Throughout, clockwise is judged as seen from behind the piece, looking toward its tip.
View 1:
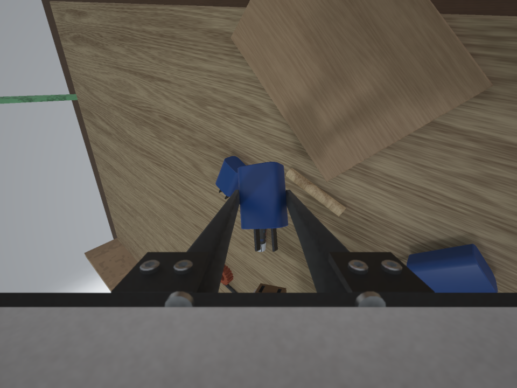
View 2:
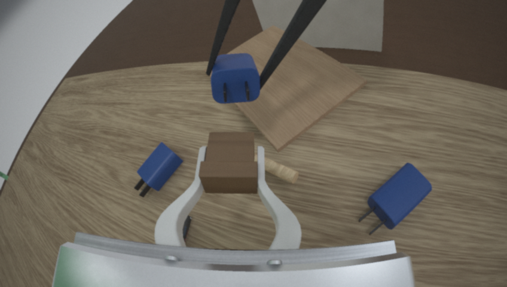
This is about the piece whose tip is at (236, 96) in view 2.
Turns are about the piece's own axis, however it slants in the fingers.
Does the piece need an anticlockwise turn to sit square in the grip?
Yes
